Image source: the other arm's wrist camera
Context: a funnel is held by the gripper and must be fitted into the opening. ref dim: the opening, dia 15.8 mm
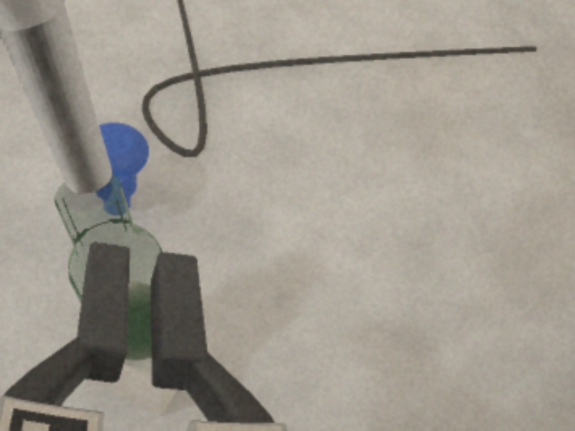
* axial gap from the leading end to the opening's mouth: 60 mm
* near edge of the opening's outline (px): (93, 208)
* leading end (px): (88, 176)

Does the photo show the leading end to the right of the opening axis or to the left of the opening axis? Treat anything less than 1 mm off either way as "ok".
right
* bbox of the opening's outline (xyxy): [62, 174, 112, 211]
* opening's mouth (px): (87, 192)

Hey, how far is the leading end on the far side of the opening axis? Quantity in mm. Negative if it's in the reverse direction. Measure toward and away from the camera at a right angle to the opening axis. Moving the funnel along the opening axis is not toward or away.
-66

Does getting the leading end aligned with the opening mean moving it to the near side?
no
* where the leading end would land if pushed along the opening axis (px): (164, 369)
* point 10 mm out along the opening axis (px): (78, 168)
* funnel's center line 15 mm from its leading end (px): (58, 93)
